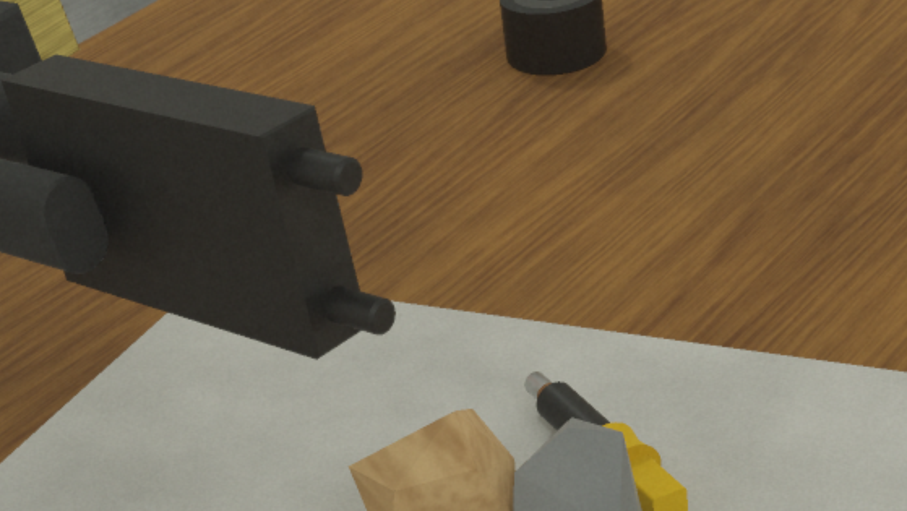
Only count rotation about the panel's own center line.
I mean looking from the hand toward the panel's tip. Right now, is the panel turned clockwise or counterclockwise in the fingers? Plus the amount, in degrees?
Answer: Counterclockwise, 5°

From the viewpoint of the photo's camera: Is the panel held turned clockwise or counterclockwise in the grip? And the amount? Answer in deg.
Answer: Clockwise, 5°

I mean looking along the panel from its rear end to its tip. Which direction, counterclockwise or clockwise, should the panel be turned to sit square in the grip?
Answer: Clockwise
